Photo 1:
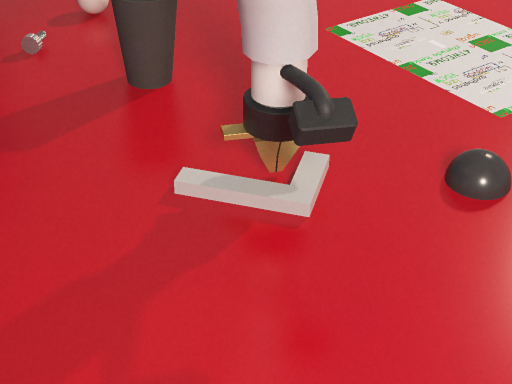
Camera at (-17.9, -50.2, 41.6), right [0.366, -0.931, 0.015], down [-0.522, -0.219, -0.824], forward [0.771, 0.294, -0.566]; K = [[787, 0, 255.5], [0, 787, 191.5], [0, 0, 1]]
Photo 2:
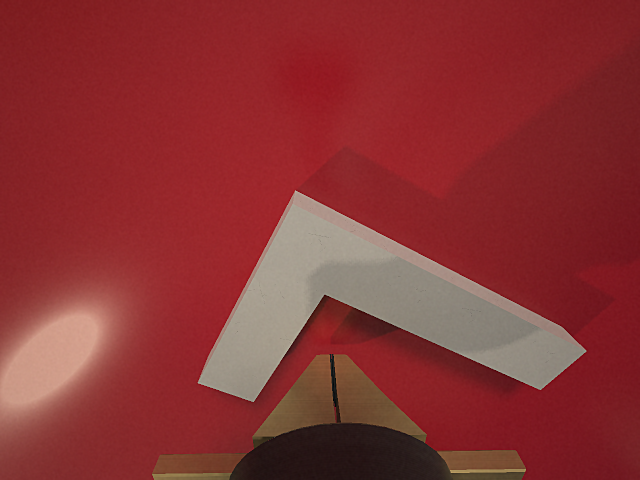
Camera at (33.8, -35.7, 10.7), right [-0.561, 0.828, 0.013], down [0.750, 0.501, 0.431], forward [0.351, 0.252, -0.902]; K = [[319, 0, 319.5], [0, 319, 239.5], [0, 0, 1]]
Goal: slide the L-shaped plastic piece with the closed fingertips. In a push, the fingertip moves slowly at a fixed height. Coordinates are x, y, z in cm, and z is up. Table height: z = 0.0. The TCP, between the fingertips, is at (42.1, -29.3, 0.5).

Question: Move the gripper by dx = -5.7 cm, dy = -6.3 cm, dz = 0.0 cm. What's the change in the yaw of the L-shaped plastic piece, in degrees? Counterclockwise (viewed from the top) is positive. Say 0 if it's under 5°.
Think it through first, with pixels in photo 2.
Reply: The push goes from (331, 357) to (271, 165).
In photo 2, it goes mostly up.
The center of mass is at (372, 309).
The push's line passes left of the center of mass.
Pushing up, left of the center of mass, turns it clockwise.
Answer: -44
